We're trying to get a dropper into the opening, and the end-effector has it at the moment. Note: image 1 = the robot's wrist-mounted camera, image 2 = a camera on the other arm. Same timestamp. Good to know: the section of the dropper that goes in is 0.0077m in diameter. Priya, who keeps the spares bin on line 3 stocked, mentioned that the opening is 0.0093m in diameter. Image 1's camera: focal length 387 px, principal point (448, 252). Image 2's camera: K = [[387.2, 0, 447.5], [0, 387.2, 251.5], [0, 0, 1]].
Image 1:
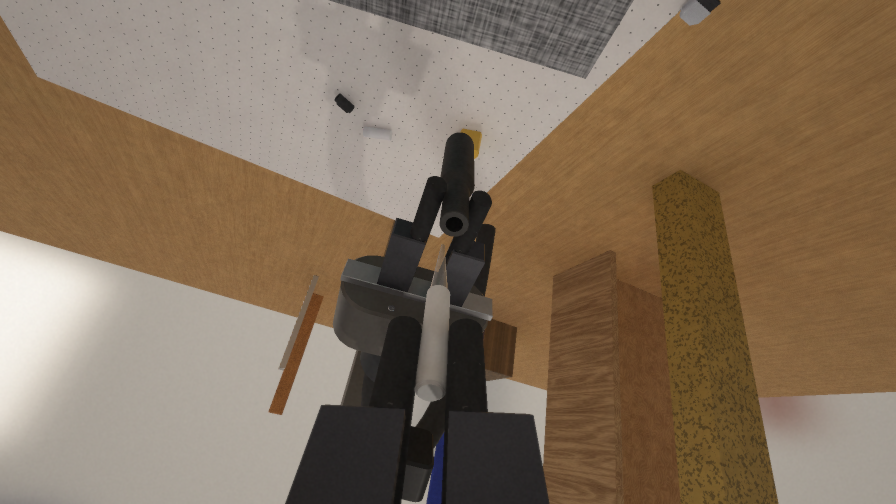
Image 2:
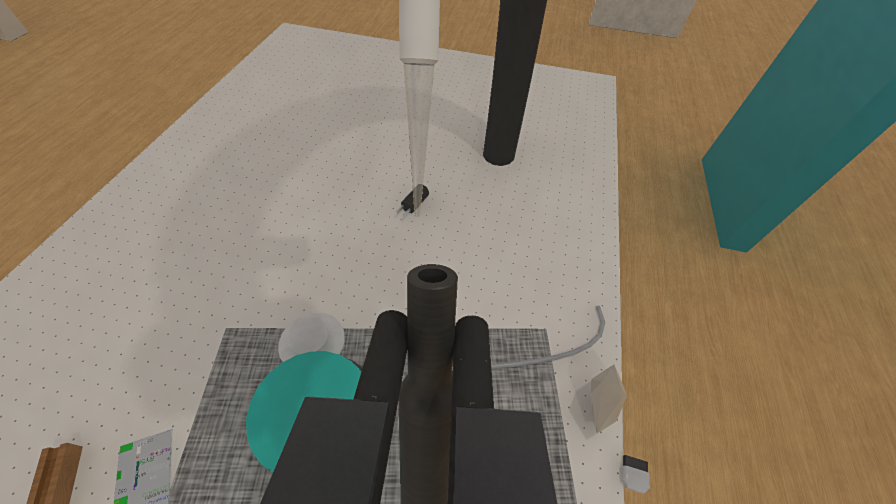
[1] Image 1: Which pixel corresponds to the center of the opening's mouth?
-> (454, 224)
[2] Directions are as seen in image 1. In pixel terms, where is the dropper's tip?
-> (442, 245)
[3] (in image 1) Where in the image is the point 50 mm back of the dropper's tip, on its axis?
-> (437, 309)
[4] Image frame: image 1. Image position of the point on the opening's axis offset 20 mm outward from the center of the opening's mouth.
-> (452, 244)
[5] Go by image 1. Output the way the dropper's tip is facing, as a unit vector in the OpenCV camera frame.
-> [0.03, -0.51, 0.86]
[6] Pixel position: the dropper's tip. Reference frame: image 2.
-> (417, 216)
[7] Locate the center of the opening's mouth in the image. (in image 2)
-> (432, 275)
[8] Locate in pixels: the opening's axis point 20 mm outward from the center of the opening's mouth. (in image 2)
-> (434, 215)
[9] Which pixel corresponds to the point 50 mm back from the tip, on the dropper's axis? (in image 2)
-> (419, 14)
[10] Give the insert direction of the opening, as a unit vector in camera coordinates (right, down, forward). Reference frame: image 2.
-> [-0.04, 0.90, 0.44]
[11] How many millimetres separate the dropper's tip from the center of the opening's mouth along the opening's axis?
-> 20.2 mm
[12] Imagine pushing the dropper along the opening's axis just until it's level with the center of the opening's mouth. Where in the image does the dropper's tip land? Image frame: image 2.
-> (417, 277)
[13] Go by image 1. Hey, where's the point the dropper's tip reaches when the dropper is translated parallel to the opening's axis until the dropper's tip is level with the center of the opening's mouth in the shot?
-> (444, 224)
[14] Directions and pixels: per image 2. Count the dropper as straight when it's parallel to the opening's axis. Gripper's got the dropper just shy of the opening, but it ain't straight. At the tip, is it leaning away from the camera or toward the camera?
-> Toward
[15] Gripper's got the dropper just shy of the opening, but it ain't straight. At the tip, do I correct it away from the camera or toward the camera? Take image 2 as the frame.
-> Away
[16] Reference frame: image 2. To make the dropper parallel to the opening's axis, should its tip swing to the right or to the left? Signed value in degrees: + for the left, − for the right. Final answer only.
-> 0
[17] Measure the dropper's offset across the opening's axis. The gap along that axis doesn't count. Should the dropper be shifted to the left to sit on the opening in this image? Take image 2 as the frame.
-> No
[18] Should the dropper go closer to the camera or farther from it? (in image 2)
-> Farther
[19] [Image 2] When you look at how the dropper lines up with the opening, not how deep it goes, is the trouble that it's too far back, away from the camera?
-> No
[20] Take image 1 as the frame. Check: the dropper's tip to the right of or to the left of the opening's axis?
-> left
